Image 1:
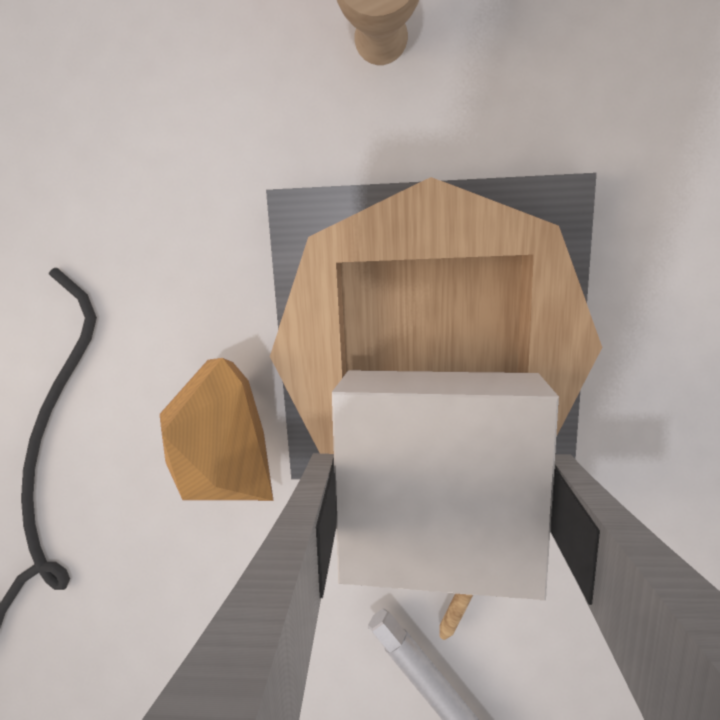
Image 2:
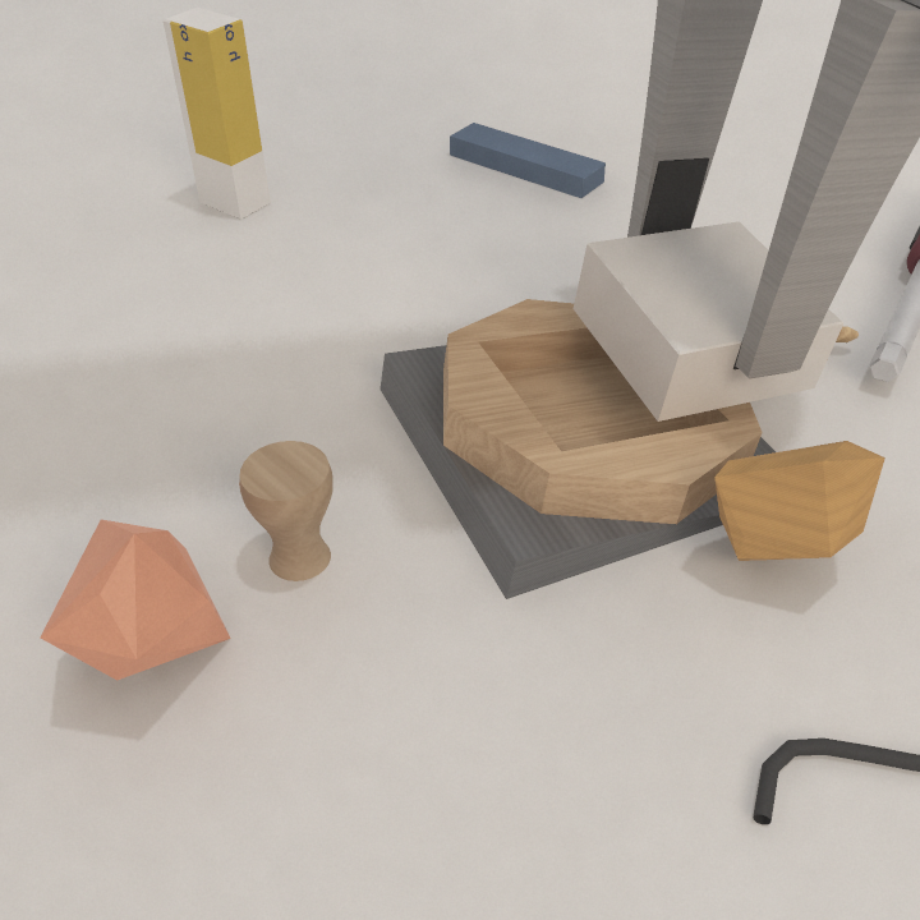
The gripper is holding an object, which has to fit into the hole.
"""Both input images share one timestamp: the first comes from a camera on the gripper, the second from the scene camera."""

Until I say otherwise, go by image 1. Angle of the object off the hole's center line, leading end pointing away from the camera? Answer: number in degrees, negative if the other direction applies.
+4
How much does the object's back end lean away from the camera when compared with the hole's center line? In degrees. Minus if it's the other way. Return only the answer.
-4
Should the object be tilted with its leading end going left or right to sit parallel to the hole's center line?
left
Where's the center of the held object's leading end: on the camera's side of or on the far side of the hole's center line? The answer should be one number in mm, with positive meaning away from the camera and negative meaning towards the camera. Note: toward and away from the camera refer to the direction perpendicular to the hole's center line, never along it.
+31
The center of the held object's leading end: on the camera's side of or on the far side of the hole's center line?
far side
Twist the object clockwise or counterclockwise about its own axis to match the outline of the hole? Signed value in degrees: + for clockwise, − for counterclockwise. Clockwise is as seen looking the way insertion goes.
-1
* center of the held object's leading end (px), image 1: [439, 459]
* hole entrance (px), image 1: [433, 353]
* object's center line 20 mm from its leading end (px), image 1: [439, 489]
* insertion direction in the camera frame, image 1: [0.06, -0.26, 0.96]
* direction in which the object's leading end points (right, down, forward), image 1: [0.15, -0.20, 0.97]
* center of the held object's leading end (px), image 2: [690, 348]
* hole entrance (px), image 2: [600, 380]
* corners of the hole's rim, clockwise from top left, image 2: [478, 342], [631, 321], [729, 420], [561, 451]
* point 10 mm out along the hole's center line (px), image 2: [607, 351]
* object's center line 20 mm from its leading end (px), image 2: [707, 294]
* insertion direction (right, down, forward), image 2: [-0.11, 0.77, 0.62]
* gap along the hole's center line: 6 mm
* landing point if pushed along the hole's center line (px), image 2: [685, 364]
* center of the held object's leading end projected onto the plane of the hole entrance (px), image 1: [437, 450]
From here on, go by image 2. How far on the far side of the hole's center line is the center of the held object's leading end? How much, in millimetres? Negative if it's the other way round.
+21
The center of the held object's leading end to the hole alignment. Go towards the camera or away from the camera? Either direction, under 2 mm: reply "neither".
towards
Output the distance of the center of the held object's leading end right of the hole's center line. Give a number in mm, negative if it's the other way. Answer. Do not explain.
+23
